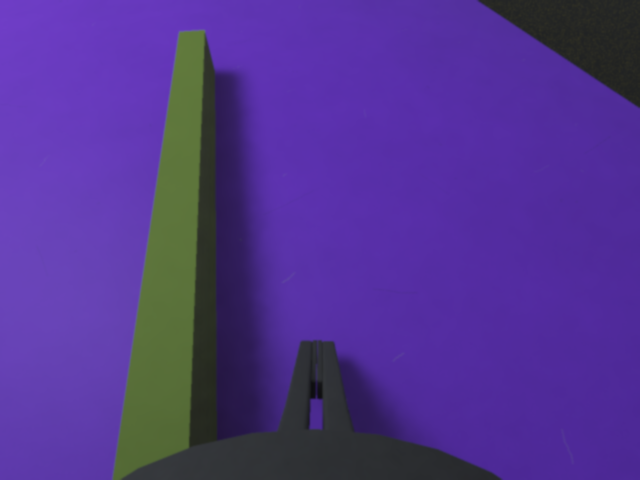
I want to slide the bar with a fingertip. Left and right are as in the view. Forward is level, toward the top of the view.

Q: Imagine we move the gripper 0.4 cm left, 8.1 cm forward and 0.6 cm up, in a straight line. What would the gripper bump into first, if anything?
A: Nothing
